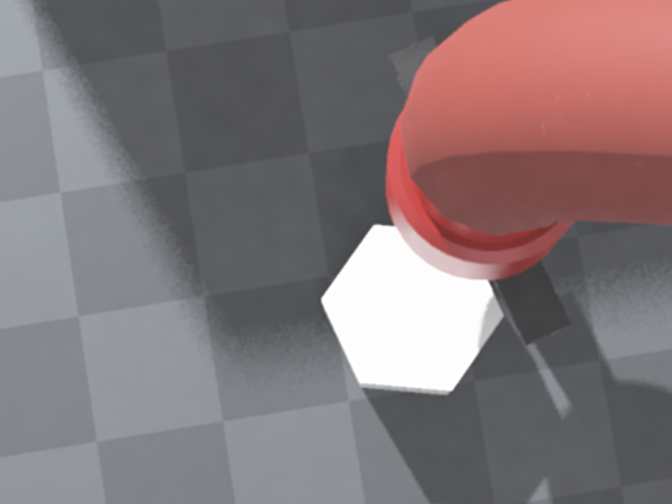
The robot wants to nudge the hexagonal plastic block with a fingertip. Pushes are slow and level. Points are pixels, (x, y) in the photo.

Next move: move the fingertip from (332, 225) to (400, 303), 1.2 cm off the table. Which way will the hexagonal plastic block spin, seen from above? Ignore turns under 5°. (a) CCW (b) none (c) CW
b
